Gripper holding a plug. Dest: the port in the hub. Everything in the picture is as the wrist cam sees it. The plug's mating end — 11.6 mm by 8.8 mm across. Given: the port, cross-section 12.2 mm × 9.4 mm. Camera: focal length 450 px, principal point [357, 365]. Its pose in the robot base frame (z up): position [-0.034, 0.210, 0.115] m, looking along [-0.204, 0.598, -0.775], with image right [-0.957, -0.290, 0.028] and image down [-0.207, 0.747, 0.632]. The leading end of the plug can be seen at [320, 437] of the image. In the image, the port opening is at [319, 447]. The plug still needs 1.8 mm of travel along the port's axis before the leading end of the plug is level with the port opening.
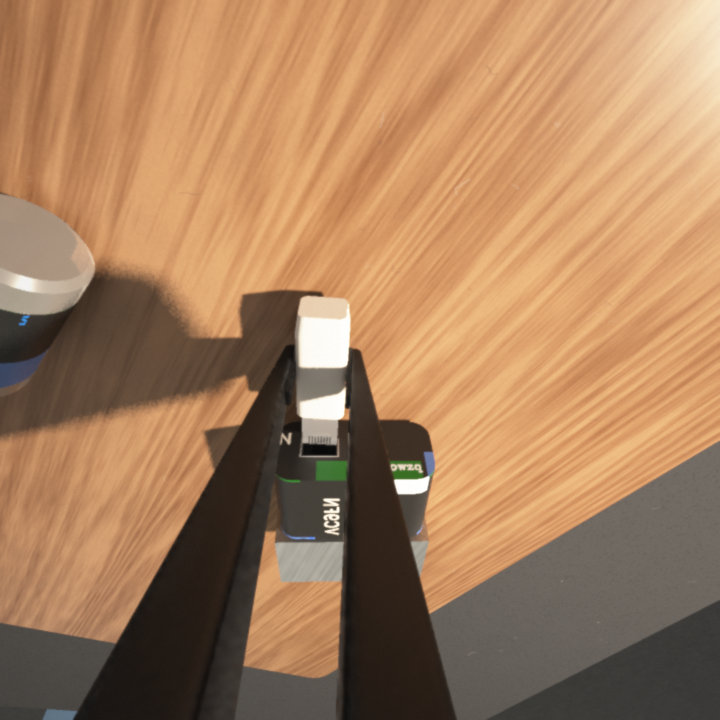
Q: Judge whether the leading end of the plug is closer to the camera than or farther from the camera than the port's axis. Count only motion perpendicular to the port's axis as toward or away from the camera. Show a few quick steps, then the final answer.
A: Tip at [320, 437], port at [319, 447]
Gap along the axis ≈ 1.8 mm
Pushed straight in, it lands at [320, 440]
Its miss has a component of 7.0 px farther from the camera
Scale that way ≈ 2.22 px/mm
Offset = 7.0 / 2.22 = 3.2 mm
=> Farther
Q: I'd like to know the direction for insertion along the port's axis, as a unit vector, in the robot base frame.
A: [-0.26, 0.97, 0.00]
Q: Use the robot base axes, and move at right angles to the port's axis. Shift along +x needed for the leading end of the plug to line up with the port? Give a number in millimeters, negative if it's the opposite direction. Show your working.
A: Move right ≈ -0.3 mm, along [-0.96, -0.26, -0.06]
Move farther from the camera ≈ -3.2 mm, along [0.06, 0.02, -1.00]
x: -0.3 × -0.96 + -3.2 × 0.06 = 0.1 mm
=> 0.1
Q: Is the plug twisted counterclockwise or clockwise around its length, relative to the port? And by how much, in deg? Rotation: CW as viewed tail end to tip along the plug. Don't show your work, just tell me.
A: 2° clockwise
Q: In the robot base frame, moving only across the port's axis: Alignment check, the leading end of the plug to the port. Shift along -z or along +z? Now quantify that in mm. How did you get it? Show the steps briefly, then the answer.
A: Move right ≈ -0.3 mm, along [-0.96, -0.26, -0.06]
Move farther from the camera ≈ -3.2 mm, along [0.06, 0.02, -1.00]
z: -0.3 × -0.06 + -3.2 × -1.0 = 3.2 mm
=> 3.2 mm +z
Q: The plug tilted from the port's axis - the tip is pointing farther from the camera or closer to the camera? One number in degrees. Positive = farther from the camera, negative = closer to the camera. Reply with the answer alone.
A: 0
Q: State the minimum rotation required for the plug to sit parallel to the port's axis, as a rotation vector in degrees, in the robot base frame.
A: [0, 0, 2]
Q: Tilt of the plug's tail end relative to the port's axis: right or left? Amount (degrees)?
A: 2° right
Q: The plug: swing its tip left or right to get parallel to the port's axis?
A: Right
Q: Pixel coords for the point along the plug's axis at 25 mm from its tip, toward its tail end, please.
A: [321, 382]
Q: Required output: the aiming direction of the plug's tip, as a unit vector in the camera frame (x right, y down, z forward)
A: [-0.07, 0.77, 0.63]
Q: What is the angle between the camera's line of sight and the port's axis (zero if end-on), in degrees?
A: 41
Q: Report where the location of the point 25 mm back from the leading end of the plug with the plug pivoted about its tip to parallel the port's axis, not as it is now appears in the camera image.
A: [318, 382]
